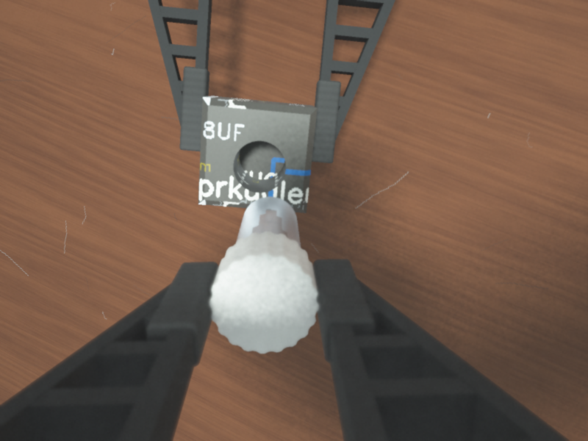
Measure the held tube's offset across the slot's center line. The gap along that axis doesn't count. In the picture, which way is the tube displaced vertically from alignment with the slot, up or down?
Down
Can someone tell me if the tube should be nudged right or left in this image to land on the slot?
It should be nudged left.
